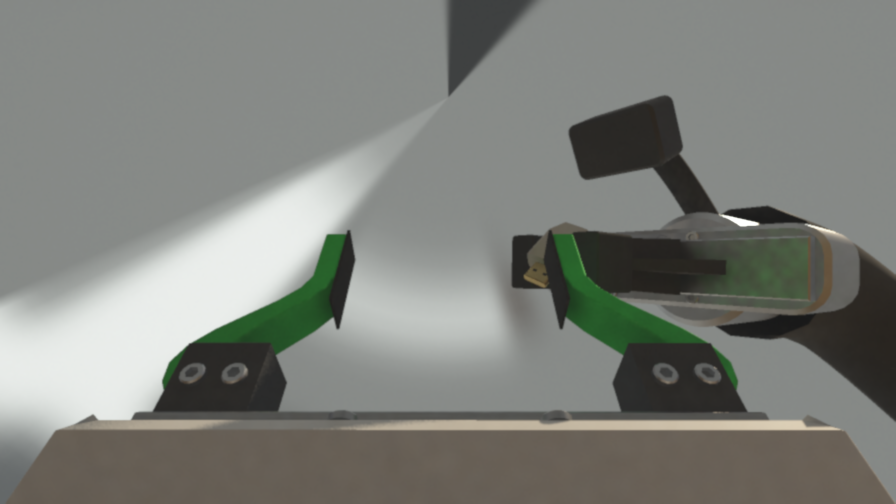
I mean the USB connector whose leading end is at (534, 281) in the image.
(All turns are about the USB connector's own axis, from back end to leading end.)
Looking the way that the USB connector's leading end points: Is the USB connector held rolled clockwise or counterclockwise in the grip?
Counterclockwise
